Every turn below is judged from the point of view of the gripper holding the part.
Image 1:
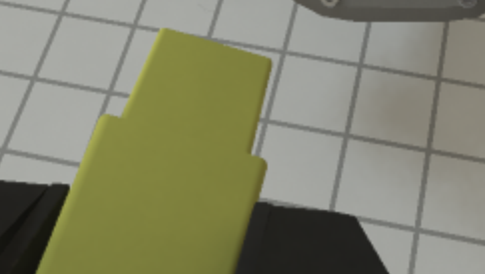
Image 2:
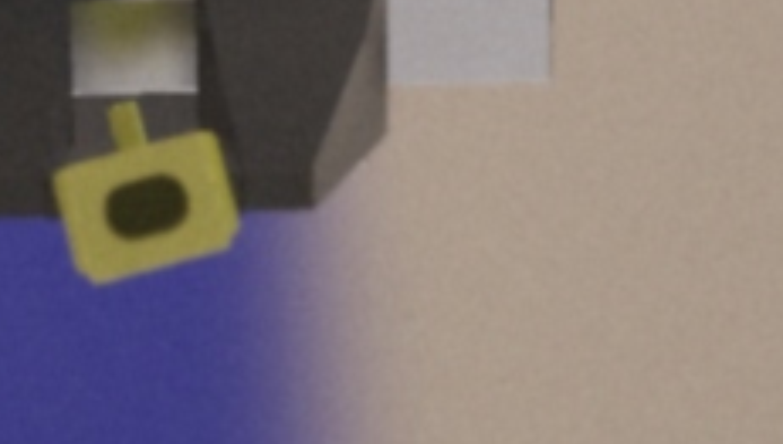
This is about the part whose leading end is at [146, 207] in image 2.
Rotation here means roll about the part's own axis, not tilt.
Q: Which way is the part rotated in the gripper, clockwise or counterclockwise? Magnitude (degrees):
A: clockwise, 14 deg
